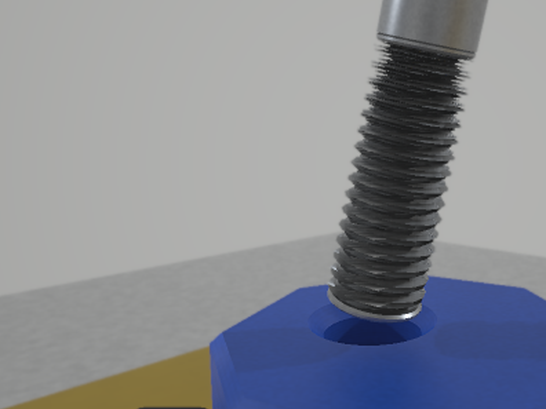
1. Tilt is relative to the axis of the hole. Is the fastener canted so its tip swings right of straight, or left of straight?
Left
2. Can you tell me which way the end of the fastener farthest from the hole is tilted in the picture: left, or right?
Right
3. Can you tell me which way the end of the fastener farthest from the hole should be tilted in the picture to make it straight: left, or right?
Left
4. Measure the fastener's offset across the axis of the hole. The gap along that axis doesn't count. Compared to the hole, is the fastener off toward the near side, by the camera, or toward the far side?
Toward the near side, 6.2 mm.
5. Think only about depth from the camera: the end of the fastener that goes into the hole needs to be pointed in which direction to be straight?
Toward the camera
